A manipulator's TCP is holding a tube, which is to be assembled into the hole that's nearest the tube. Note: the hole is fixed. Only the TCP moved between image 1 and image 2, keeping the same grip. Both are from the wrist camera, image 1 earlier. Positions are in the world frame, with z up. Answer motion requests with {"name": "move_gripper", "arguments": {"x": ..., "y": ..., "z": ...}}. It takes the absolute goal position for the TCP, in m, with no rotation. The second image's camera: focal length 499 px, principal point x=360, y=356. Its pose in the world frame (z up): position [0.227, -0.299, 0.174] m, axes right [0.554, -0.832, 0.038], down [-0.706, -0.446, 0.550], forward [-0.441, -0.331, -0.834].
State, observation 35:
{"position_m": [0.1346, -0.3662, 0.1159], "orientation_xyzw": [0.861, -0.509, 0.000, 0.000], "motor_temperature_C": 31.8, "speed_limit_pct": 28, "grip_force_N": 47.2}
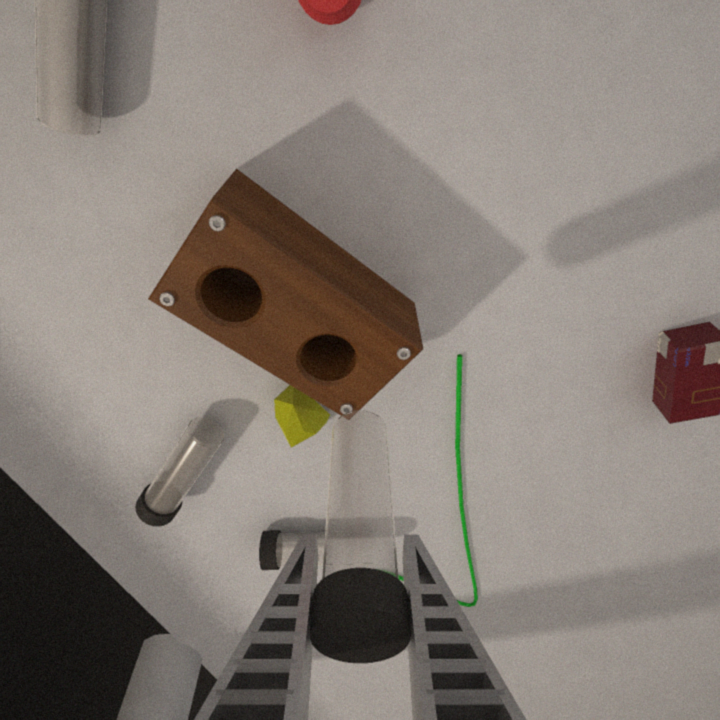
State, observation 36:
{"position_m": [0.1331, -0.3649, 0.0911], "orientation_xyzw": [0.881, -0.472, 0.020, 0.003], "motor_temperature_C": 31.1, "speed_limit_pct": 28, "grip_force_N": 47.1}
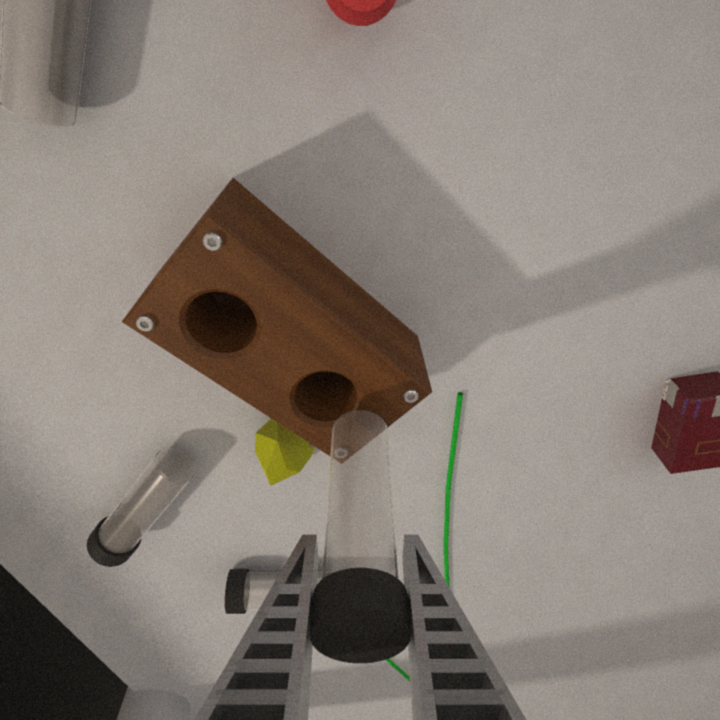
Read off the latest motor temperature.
31.1 C

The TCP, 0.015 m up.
{"name": "move_gripper", "arguments": {"x": 0.1331, "y": -0.3649, "z": 0.1061}}
